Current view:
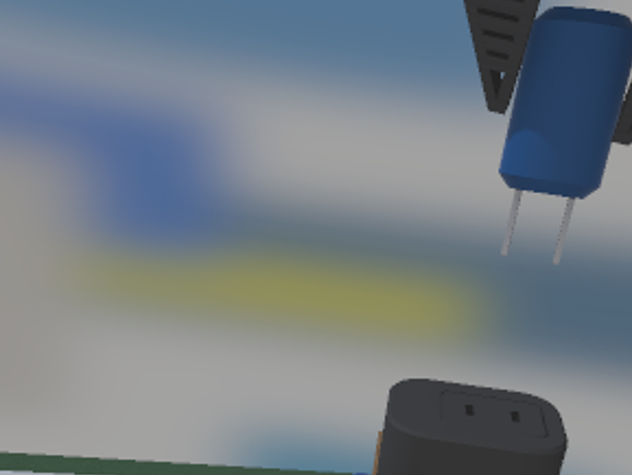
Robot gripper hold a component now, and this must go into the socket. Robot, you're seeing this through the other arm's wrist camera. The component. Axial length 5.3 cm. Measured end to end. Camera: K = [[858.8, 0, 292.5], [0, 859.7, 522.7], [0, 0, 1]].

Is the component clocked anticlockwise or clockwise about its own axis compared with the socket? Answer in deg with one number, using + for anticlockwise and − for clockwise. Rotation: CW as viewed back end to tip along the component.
-8
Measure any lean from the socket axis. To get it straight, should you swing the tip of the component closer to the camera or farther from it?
farther
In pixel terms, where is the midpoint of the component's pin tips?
(529, 259)
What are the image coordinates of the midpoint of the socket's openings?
(492, 413)
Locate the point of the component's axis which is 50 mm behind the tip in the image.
(584, 31)
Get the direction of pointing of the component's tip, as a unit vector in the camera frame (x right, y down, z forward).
[-0.13, 0.90, 0.42]
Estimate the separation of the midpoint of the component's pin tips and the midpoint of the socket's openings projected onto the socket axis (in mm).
42.9 mm
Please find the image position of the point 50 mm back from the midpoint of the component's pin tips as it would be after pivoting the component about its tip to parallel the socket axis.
(583, 29)
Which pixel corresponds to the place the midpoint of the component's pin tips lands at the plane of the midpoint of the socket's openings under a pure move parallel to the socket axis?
(492, 415)
